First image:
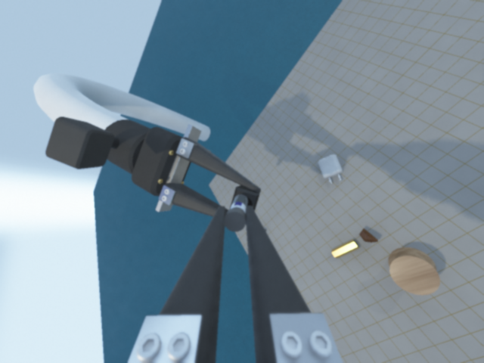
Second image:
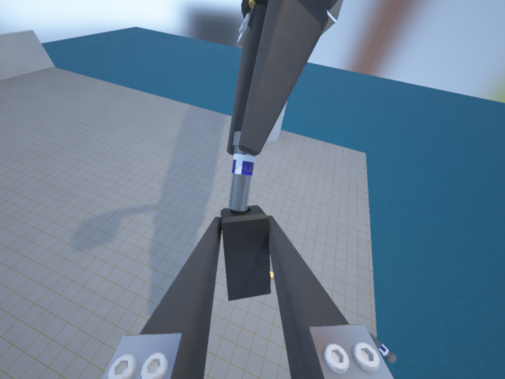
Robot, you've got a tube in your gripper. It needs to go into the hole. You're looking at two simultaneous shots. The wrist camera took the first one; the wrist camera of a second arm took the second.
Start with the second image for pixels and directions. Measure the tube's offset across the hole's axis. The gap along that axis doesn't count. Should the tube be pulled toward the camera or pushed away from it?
pushed
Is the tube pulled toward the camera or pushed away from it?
pulled
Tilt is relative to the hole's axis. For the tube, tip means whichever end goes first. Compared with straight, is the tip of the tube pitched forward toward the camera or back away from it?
The tip is pitched forward toward the camera.
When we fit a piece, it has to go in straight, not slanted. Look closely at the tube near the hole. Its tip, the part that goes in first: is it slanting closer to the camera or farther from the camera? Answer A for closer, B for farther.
A
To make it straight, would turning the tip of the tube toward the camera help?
No
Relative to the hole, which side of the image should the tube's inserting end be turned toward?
Right
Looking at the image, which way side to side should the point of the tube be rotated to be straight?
Right
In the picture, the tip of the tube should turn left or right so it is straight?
right
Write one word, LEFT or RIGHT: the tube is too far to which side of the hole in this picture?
LEFT
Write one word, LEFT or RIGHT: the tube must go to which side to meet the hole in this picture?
RIGHT
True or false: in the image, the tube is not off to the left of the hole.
False
